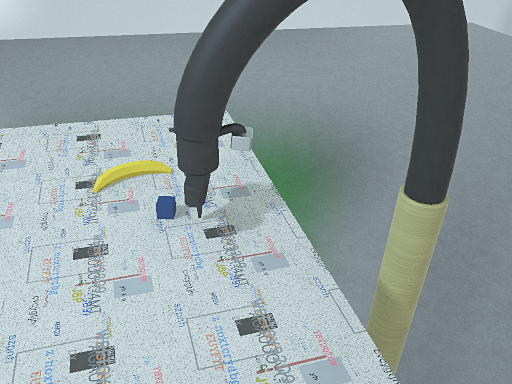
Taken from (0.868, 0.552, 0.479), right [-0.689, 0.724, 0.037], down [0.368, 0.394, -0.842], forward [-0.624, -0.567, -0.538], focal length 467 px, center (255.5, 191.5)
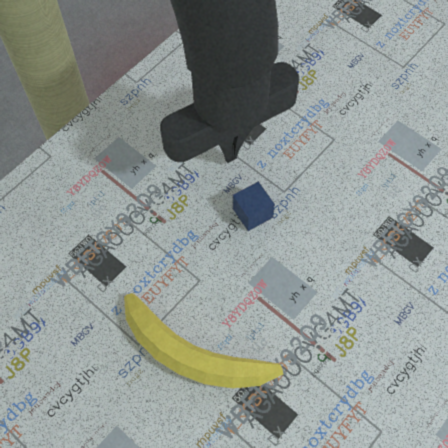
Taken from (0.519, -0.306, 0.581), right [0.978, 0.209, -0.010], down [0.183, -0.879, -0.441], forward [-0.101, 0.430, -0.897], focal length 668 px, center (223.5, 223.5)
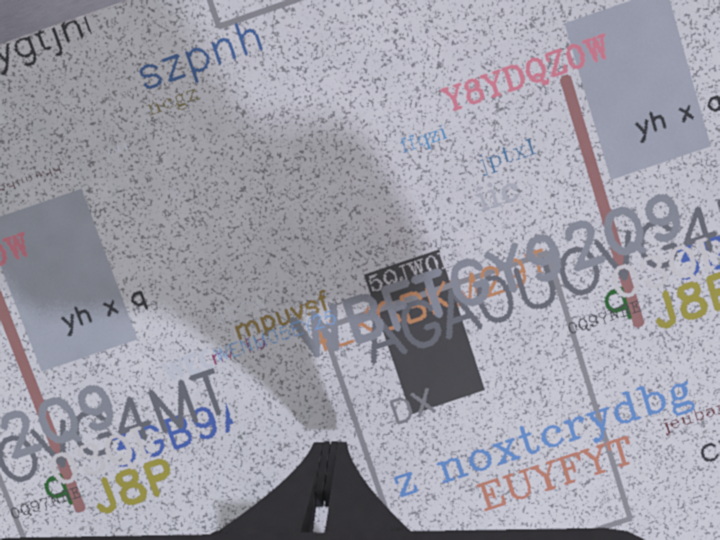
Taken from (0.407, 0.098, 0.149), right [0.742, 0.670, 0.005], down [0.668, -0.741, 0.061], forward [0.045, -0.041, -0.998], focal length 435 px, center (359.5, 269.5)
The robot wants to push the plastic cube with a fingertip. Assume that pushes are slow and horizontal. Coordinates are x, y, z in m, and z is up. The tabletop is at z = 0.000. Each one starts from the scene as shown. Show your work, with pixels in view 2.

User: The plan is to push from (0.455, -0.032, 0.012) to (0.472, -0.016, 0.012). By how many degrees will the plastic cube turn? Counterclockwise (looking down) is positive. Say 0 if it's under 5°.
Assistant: Center of mass: (253, 206)
Path: (224, 222) to (245, 211)
The line of the push goes through the center of mass.
That leaves almost no lever to turn it.
Answer: 0

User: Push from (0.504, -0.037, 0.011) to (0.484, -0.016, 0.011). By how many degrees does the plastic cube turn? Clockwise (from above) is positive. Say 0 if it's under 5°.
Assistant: Center of mass: (253, 206)
Path: (273, 237) to (257, 214)
The line of the push goes through the center of mass.
That leaves almost no lever to turn it.
Answer: 0

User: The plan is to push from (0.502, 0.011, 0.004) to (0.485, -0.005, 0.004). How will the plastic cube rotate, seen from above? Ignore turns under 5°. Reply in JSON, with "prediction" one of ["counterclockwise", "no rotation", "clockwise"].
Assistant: Center of mass: (253, 206)
Path: (280, 196) to (259, 207)
The line of the push goes through the center of mass.
That leaves almost no lever to turn it.
Answer: {"prediction": "no rotation"}

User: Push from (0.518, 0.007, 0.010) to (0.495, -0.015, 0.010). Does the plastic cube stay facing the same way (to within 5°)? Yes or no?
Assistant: Center of mass: (253, 206)
Path: (296, 201) to (268, 215)
Looking along the push, its line passes 0.014 m left of the center of mass.
Pushing on the left turns it clockwise.
Answer: No
